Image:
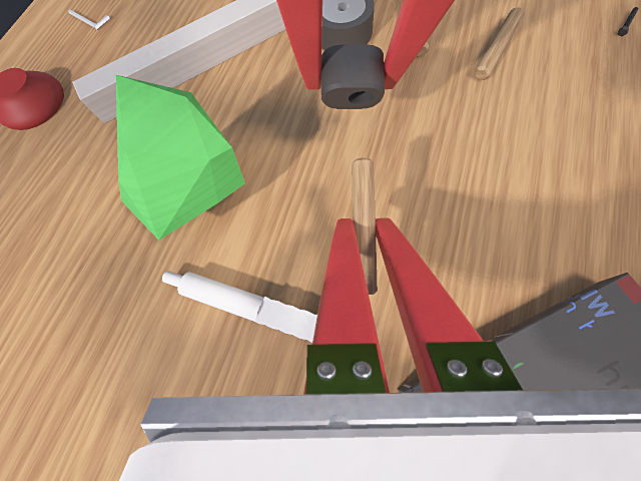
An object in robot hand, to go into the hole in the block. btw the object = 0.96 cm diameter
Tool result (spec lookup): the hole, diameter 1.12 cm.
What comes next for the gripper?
It's lined up and straight, so guide it straight in.
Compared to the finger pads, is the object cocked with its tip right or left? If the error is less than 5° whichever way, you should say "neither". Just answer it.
neither
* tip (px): (362, 160)
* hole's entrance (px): (360, 98)
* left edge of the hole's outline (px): (348, 99)
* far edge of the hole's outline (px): (361, 104)
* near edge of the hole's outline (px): (360, 91)
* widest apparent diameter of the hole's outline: 25 px
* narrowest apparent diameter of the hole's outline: 13 px
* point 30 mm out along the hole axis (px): (362, 164)
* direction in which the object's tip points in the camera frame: [-0.01, -1.00, 0.09]
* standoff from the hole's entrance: 28.3 mm
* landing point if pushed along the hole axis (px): (360, 98)
